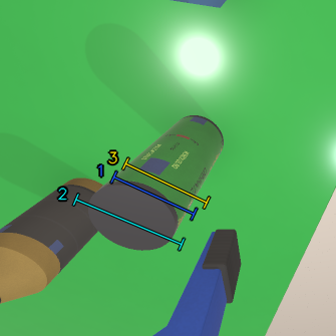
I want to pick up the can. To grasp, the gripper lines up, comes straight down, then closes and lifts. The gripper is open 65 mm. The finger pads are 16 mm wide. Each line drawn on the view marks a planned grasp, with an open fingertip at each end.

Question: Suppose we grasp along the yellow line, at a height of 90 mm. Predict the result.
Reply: It's held firmly, and lifts cleanly.
